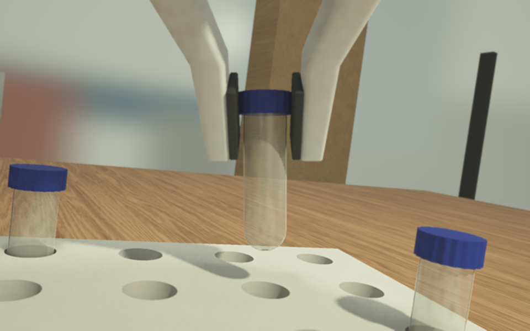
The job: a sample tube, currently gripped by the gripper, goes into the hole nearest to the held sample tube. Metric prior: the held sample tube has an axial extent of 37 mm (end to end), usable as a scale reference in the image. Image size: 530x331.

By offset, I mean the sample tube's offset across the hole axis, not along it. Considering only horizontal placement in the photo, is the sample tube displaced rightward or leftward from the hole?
It's displaced leftward.
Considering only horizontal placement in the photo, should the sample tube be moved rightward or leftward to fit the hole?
It should be moved rightward.
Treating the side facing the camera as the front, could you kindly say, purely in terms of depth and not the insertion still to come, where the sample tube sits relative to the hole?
Behind it
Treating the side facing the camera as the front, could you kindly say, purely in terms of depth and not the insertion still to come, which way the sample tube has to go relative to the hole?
Toward the front
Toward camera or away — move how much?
2.3 mm toward the camera.
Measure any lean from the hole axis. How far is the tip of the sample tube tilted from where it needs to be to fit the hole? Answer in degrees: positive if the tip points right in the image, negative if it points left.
+7.3°
